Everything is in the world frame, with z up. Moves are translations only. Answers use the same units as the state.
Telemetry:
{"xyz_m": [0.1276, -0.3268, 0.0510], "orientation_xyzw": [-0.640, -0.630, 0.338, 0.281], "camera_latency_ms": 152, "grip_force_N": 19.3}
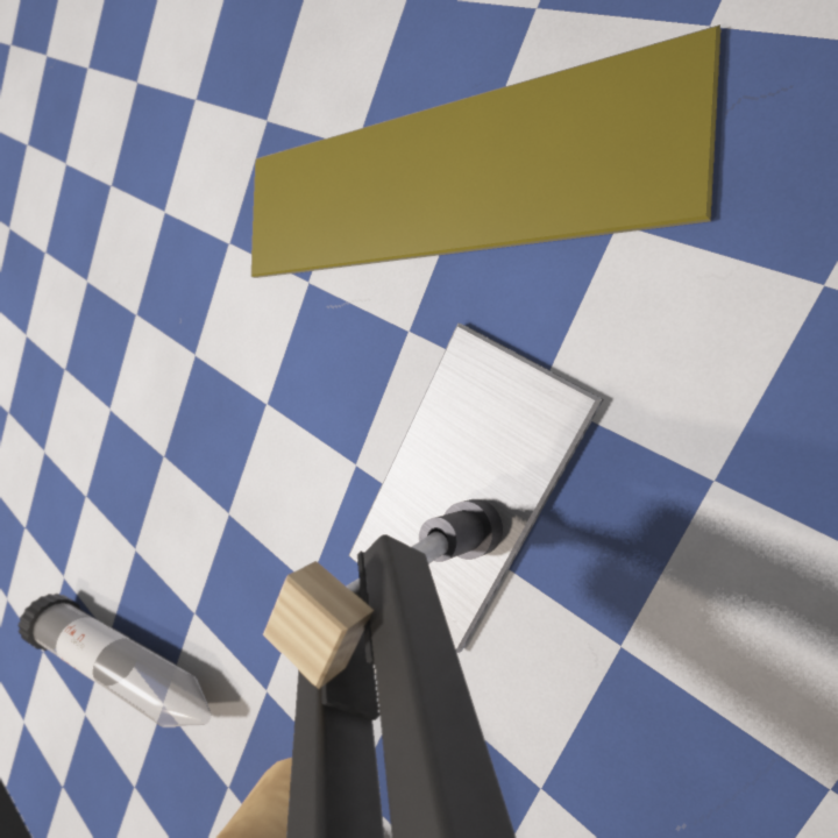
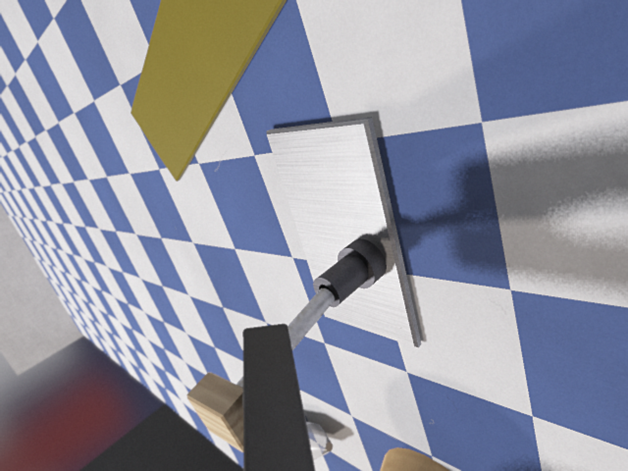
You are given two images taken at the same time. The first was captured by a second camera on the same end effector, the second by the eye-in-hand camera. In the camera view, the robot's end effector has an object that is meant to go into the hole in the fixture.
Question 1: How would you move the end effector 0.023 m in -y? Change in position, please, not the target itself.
[0.0000, -0.0230, 0.0000]
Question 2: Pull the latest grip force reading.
19.3 N
